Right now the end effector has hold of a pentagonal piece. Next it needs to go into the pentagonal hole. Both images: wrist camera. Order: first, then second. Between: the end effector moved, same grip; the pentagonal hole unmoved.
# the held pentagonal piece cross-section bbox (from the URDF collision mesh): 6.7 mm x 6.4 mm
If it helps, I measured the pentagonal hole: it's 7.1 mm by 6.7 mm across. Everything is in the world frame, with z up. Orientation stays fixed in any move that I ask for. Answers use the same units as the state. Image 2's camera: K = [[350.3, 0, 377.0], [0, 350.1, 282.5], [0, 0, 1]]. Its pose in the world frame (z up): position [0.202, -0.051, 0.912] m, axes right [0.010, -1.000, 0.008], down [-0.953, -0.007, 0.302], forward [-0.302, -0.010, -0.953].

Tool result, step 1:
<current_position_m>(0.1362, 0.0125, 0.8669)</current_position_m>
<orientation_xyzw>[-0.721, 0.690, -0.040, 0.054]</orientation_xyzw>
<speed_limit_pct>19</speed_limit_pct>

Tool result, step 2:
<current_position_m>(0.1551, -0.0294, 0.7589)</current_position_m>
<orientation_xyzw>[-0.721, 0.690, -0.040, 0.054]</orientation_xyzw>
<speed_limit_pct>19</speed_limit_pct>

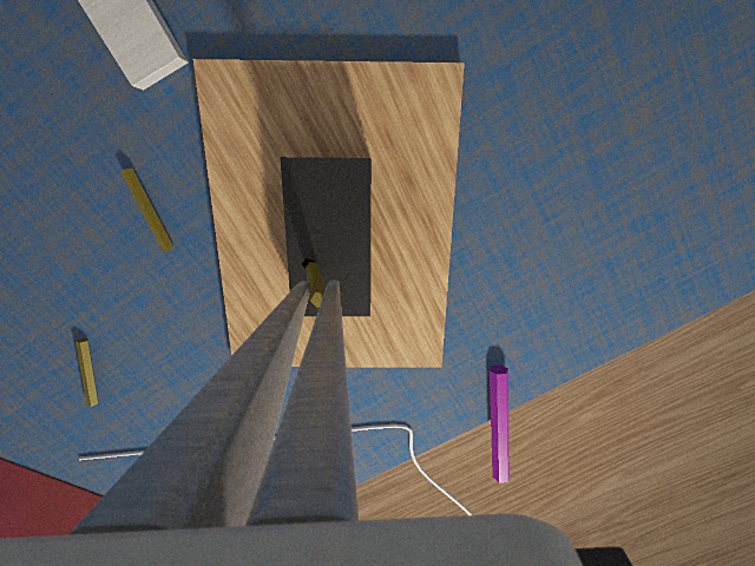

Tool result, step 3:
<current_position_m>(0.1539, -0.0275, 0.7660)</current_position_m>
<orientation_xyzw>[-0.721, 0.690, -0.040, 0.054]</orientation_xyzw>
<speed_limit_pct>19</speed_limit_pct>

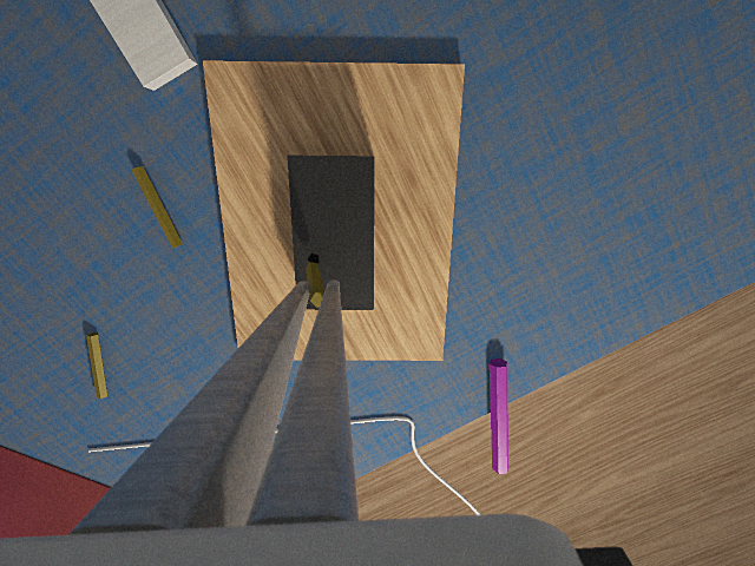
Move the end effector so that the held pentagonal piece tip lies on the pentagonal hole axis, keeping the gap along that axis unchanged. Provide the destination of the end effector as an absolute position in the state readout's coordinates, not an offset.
(0.1566, -0.0269, 0.7660)

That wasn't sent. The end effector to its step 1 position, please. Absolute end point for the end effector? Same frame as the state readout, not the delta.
(0.1362, 0.0125, 0.8669)

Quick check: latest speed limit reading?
19%

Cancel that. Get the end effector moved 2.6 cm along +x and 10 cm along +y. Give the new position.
(0.1799, 0.0725, 0.7660)
